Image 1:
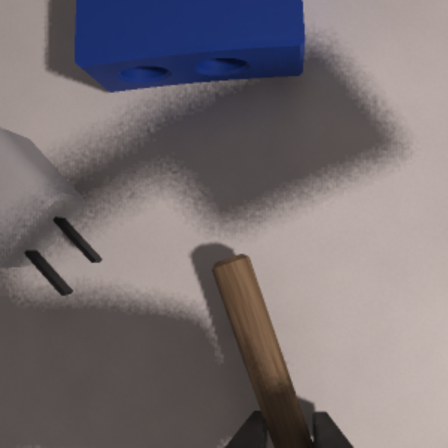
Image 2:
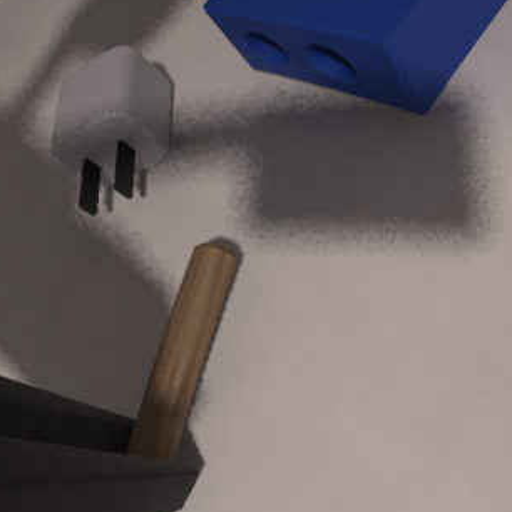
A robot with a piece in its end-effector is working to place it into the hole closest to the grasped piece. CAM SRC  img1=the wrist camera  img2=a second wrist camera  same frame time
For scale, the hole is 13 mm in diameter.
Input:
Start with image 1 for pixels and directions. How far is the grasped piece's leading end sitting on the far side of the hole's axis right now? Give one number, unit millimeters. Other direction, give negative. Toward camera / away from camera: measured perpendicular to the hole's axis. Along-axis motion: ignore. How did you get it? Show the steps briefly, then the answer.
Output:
Image 1: tip at (228, 258), hole at (222, 67)
Image 2: tip at (218, 249), hole at (330, 63)
Let g be the gap along the axis, d the offset away from image 1's camera, and s the offset to the right in image 1
s ≈ -0.6 mm
In image 1 it looks 51.1 mm out along the axis: 0.95 g + 0.32 d = 51.1
In image 2 it looks 3.1 mm across the axis (right is positive): 0.6 d + 0.8 s = 3.1
Solving: g = 51.8 mm, d = 6.0 mm
So: 6.0
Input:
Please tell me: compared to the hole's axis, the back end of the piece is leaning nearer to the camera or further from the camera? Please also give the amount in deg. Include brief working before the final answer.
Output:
If it were straight, the piece would be seen about 91° from end-on
It's seen about 89° from end-on
Its back end leans 91 - 89 = 2° nearer to the camera, so its tip points further from the camera
So: nearer, 2°
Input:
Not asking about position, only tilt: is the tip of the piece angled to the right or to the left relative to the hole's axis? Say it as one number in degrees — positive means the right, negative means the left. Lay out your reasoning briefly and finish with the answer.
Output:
Tip at (228, 258)
50 mm back along its center line: (287, 427)
If it were straight, that would be at (240, 434)
The difference has a component of 47.1 px to the right
At about 3.52 px/mm, that's 47.1 / 3.52 = 13.4 mm
Its back end leans asin(13.4 / 50) = 16° that way, so its tip points to the left
So: -16
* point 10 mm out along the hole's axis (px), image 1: (223, 102)
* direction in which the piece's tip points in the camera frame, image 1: [-0.32, -0.94, -0.10]
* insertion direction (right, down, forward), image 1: [-0.05, -0.99, -0.11]
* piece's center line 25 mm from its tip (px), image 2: (182, 349)
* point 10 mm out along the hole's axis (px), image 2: (307, 94)
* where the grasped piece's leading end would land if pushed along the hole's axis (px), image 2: (335, 77)
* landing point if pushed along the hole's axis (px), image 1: (220, 74)
